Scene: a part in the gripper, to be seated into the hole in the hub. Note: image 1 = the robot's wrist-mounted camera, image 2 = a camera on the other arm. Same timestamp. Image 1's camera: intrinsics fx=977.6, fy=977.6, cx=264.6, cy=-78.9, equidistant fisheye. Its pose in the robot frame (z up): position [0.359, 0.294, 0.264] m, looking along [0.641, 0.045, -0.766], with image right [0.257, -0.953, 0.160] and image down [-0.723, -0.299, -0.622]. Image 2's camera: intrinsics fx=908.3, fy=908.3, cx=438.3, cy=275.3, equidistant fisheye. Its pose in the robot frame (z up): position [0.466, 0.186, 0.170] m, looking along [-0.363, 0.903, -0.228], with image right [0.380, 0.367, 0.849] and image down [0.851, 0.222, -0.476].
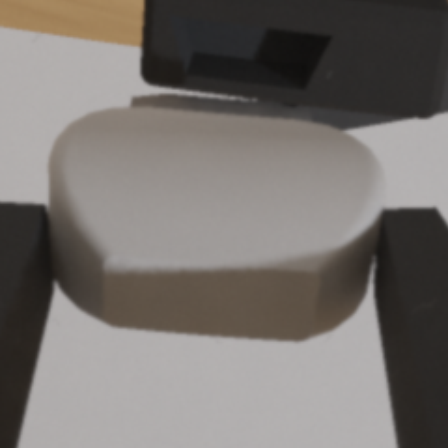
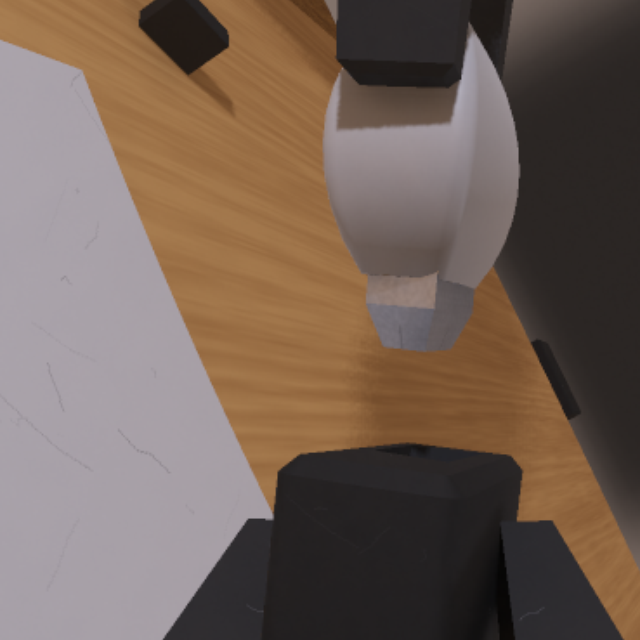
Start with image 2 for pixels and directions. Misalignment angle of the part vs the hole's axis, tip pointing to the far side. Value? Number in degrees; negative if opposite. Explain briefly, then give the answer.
Tip at [416, 348]
30 mm back along its center line: [436, 131]
If it were straight, that would be at [441, 136]
The difference has a component of 5.1 px to the near side
At about 2.0 px/mm, that's 5.1 / 2.0 = 2.6 mm
Its back end leans asin(2.6 / 30) = 5° that way, so its tip points to the far side
Answer: 5
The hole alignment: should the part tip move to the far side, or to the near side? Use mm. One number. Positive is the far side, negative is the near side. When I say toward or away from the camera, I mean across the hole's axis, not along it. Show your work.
Image 2: tip at [416, 348], hole at [430, 452]
Image 1: tip at [219, 115], hole at [247, 54]
Let g be the gap along the axis, d the offset away from image 2's camera, and s the offset to the right in image 2
s ≈ -3.5 mm
In image 2 it looks 13.8 mm out along the axis: 1.0 g + 0.06 d = 13.8
In image 1 it looks -2.2 mm across the axis (right is positive): -0.95 d - 0.32 s = -2.2
Solving: g = 13.6 mm, d = 3.5 mm
Answer: -3.5
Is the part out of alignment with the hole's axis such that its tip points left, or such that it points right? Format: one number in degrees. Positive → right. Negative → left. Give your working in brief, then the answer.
Tip at [416, 348]
30 mm back along its center line: [436, 131]
If it were straight, that would be at [441, 136]
The difference has a component of 5.9 px left
At about 7.15 px/mm, that's 5.9 / 7.15 = 0.8 mm
Its back end leans asin(0.8 / 30) = 2° that way, so its tip points right
Answer: 2
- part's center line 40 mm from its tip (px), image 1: [210, 285]
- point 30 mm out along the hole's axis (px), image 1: [227, 149]
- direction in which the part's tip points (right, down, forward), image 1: [-0.01, -0.31, 0.95]
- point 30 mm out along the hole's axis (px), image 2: [456, 229]
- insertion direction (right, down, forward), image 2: [-0.11, 0.99, -0.13]
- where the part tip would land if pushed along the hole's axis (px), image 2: [405, 447]
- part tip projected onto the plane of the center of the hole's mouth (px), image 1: [229, 75]
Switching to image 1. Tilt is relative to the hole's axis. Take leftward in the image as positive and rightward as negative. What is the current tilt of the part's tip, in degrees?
5°
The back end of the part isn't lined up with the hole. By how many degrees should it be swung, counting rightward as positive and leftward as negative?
-5°
